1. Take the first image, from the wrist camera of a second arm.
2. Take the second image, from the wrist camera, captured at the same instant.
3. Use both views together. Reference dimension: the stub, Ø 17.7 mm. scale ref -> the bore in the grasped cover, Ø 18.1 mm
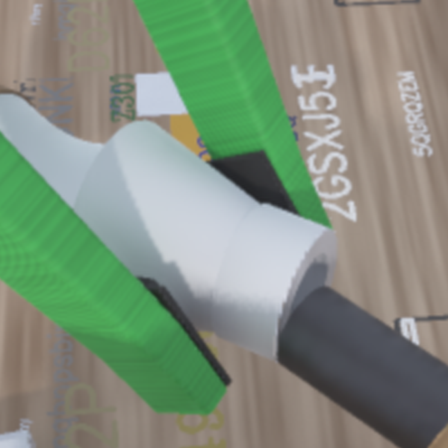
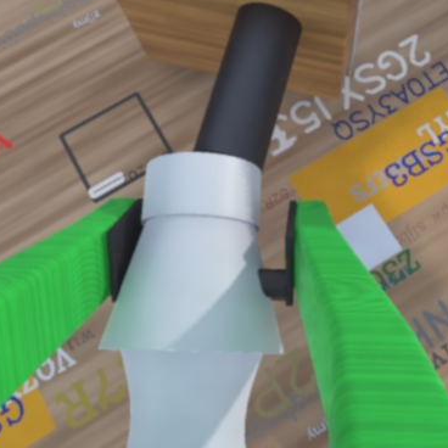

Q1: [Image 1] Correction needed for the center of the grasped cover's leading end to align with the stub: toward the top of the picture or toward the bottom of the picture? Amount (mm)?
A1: Down, 4.7 mm
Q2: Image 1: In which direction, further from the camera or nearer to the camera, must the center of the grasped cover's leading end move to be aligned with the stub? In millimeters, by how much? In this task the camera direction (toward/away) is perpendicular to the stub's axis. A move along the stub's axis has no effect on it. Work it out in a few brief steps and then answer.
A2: Image 1: leading end at (307, 298), stub at (305, 326)
Image 2: leading end at (204, 170), stub at (226, 164)
Let g be the gap along the axis, d the offset away from image 1's camera, and s the offset downward in image 1
s ≈ -4.7 mm
In image 1 it looks 2.6 mm out along the axis: 0.92 g - 0.39 d - 0.01 s = 2.6
In image 2 it looks 2.9 mm out along the axis: 0.97 g + 0.24 d + 0.09 s = 2.9
Solving: g = 3.2 mm, d = 1.0 mm
Answer: Nearer, 1.0 mm
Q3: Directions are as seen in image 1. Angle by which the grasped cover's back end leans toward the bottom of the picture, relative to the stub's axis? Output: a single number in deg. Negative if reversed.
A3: 11
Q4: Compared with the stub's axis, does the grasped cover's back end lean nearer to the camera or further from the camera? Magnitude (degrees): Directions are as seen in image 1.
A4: Nearer, 7°
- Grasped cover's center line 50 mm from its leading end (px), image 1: (89, 209)
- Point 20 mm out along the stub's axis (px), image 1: (229, 274)
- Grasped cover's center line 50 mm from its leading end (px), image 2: (190, 390)
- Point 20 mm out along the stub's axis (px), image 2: (203, 242)
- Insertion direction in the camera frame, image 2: [0.25, -0.93, 0.28]
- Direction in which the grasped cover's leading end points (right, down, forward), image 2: [0.02, -0.96, 0.30]
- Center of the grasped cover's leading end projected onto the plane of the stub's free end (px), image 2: (208, 157)
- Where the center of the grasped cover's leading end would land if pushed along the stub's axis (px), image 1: (320, 307)
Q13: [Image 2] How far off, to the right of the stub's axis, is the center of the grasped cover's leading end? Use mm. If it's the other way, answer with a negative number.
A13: -4.7
